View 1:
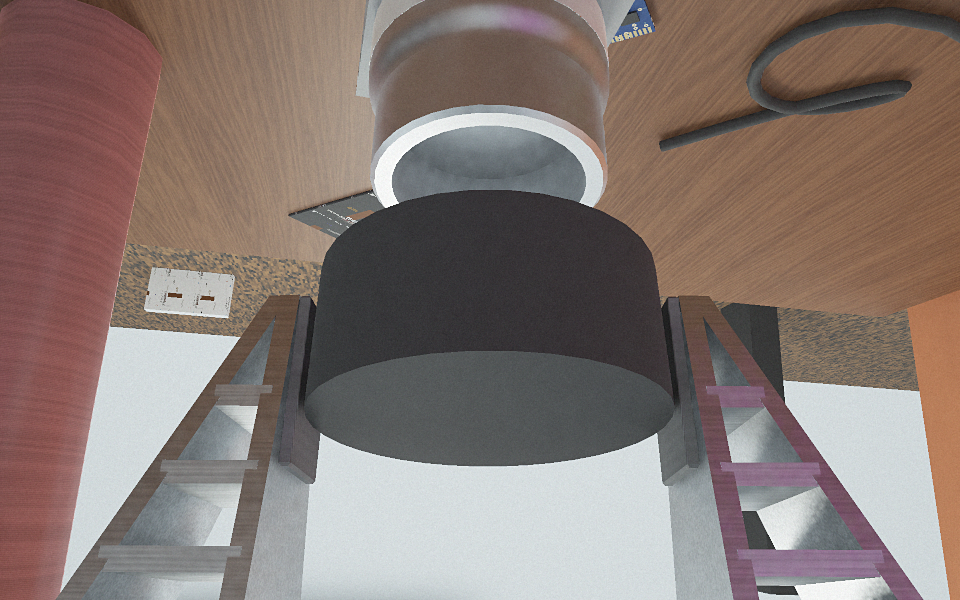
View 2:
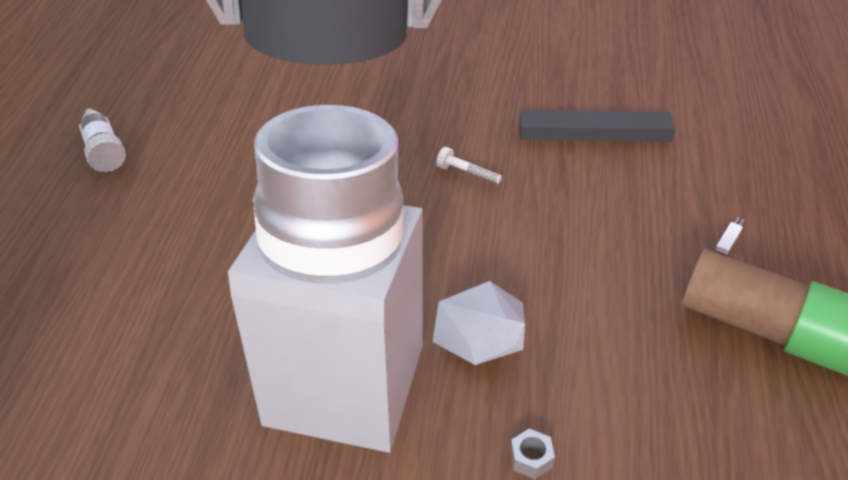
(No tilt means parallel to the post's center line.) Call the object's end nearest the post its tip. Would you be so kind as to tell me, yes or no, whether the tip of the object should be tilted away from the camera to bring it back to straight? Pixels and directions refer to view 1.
No
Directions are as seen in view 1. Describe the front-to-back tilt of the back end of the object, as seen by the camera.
Leaning toward the camera
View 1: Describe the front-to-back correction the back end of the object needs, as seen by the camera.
Leaning away from the camera
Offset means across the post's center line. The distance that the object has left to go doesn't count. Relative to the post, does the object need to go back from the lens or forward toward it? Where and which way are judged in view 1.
Back from the lens, 16 mm.
